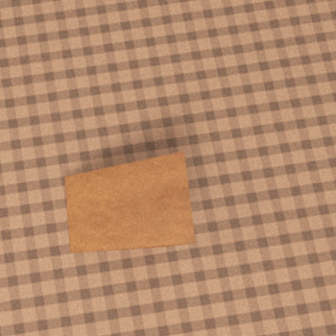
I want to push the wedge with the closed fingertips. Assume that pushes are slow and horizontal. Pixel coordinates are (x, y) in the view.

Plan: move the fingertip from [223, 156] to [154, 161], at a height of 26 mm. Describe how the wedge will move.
It slides, and turns counterclockwise by about 30° (seen from above).
